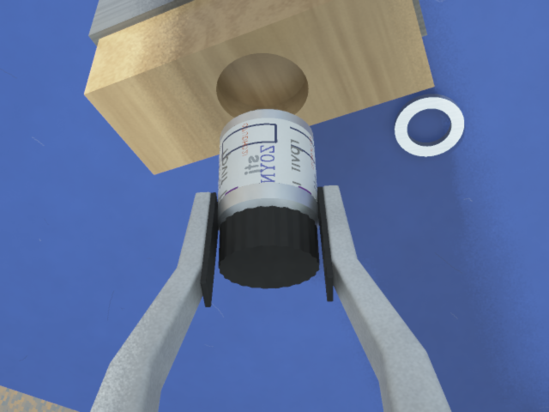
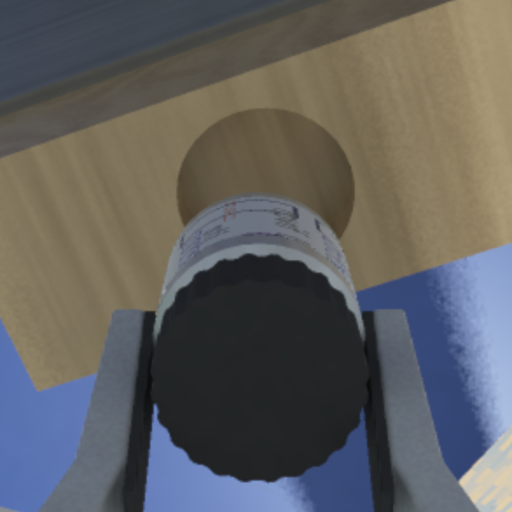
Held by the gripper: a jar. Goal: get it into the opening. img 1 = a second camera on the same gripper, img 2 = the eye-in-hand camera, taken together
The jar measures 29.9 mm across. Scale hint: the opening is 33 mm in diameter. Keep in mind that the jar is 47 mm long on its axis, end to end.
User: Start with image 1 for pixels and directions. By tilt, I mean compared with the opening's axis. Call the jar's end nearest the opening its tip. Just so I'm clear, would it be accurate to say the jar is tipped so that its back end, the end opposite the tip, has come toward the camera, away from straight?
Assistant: No
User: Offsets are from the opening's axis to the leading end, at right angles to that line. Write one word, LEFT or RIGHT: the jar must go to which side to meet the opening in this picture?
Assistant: LEFT
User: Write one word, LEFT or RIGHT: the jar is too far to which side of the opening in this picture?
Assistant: RIGHT
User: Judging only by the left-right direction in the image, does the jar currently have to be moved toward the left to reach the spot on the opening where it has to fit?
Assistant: Yes
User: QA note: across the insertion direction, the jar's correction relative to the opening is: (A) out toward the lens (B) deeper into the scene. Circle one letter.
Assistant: B
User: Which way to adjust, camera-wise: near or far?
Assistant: Far.
